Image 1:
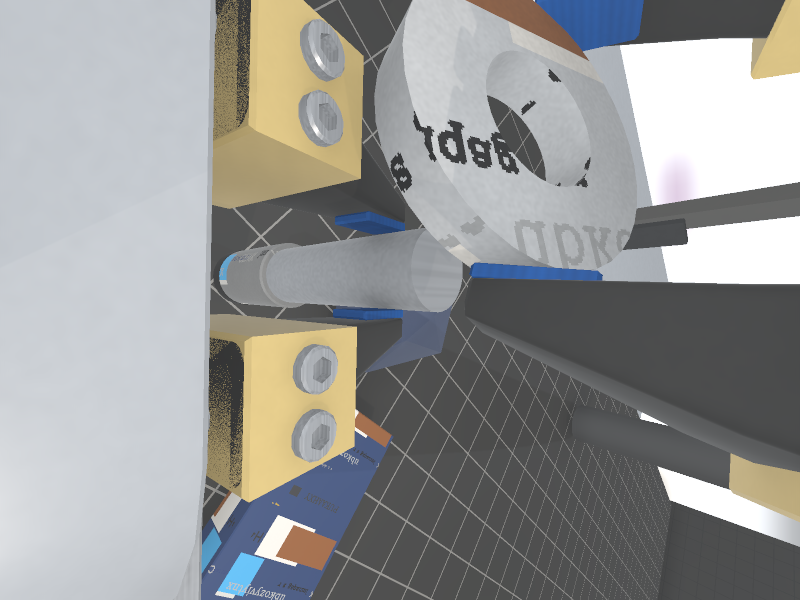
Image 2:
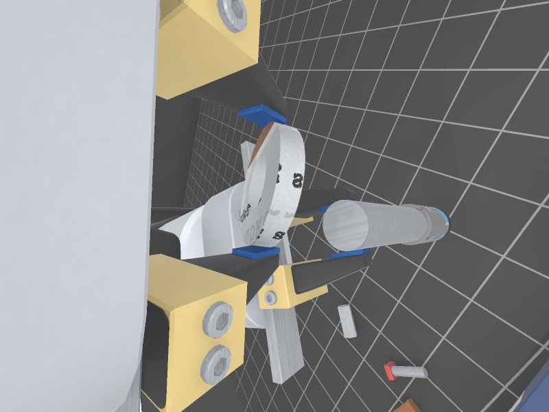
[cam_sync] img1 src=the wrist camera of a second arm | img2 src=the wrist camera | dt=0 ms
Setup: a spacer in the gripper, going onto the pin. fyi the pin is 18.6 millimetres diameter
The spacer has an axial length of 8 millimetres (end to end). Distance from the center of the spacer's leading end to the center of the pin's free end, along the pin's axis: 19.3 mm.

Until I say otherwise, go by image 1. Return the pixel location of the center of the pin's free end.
(439, 269)

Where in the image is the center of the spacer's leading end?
(500, 152)

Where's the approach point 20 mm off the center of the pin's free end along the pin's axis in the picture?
(530, 265)

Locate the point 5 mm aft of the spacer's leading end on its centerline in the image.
(526, 131)

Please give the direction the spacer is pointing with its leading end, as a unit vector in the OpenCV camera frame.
[-0.46, 0.21, 0.86]

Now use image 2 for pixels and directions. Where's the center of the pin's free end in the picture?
(343, 225)

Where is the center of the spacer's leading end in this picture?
(277, 188)

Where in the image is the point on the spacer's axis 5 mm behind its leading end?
(263, 185)

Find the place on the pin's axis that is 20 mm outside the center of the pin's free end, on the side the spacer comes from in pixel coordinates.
(307, 225)

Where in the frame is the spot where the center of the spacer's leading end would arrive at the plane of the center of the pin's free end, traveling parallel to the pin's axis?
(311, 192)

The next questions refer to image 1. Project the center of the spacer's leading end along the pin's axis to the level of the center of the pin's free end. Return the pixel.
(407, 179)

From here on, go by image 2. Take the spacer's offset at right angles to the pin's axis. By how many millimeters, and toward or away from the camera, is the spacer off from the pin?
16 mm away from the camera.

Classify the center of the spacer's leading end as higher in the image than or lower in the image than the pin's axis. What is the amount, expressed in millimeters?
Higher, 12 mm

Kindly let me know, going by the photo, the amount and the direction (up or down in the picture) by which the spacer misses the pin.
Up, 12 mm

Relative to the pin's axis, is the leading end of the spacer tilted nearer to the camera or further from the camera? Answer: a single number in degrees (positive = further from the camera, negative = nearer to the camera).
-22.1

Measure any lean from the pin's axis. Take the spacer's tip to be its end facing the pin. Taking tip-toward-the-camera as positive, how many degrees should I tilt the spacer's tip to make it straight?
-22.1 degrees

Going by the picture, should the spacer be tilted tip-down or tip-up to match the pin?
tip-up

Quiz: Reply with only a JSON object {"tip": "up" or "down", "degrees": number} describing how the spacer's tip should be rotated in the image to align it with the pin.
{"tip": "up", "degrees": 6.4}

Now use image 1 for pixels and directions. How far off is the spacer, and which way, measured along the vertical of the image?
19 mm toward the top

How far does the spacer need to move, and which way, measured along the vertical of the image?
19 mm toward the bottom
